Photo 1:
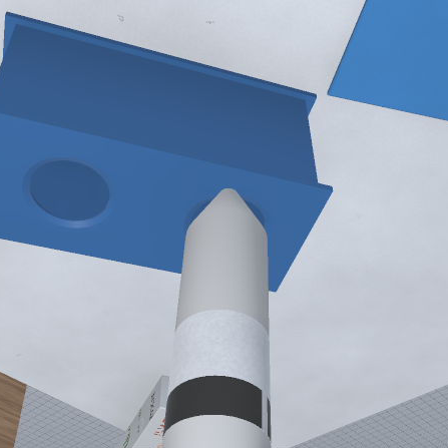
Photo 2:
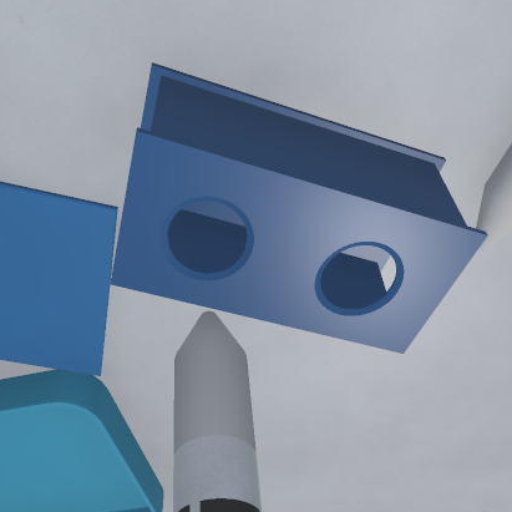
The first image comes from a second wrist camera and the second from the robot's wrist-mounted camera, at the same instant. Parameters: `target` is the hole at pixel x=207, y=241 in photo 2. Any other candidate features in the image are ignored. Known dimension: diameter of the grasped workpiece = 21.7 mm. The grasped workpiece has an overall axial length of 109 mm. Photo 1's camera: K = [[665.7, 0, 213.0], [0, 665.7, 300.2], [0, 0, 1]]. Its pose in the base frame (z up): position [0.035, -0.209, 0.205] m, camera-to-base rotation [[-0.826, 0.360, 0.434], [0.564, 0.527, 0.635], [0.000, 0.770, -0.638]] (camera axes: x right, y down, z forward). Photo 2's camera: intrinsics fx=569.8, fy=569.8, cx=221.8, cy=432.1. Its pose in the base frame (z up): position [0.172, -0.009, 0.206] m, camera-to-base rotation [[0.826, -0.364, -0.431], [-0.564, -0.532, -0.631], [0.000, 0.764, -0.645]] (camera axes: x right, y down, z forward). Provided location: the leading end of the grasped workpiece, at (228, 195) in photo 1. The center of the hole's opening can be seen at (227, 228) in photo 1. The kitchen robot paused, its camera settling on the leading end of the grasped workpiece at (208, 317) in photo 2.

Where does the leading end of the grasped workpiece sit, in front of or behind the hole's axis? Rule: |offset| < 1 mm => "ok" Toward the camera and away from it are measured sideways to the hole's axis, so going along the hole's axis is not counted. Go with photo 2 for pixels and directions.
behind
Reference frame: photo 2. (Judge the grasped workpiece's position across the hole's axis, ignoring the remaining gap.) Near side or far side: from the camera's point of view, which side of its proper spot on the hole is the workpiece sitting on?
Far side
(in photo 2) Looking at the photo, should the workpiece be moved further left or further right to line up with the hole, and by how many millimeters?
Further left, 1 mm
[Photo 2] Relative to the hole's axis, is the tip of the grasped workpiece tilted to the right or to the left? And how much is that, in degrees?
left, 3°
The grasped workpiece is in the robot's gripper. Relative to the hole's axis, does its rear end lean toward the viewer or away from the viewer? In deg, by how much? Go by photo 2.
away, 4°
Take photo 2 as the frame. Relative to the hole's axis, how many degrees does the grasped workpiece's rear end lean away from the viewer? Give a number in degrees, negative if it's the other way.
4
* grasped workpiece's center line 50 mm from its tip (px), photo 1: (222, 327)
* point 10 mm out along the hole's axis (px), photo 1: (227, 250)
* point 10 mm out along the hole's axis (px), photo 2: (206, 260)
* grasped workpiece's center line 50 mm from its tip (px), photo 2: (214, 445)
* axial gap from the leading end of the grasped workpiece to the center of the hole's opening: 9 mm
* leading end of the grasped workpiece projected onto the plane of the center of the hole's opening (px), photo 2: (209, 300)
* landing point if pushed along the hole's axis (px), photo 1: (228, 175)
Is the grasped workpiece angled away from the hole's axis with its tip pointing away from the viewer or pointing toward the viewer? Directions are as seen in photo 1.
away
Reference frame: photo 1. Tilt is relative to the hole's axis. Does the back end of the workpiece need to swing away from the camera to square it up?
Yes
